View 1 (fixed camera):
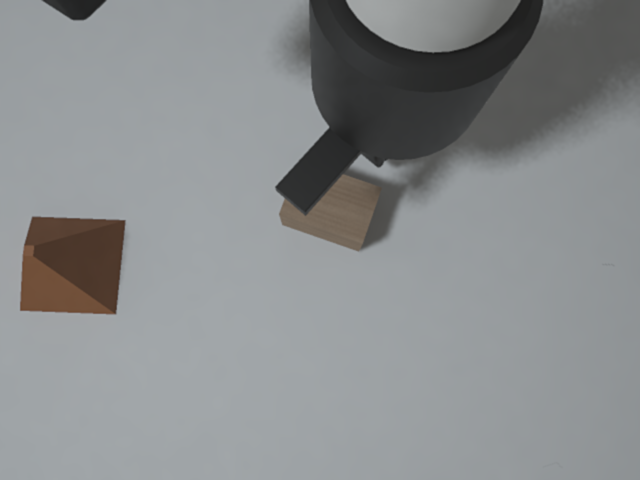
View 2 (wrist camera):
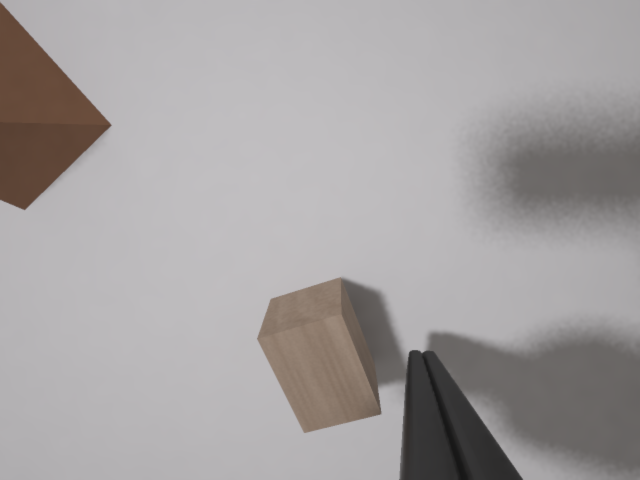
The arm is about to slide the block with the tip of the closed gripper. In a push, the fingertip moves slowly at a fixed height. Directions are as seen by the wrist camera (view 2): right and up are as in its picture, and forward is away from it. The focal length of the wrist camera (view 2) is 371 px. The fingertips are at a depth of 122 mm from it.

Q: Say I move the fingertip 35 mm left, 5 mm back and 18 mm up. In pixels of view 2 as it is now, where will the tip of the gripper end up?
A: [311, 311]

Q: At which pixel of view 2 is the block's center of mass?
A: [322, 353]

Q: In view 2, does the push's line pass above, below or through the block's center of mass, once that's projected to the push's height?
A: Above it

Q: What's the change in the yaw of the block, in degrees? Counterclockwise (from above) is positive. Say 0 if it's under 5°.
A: 33
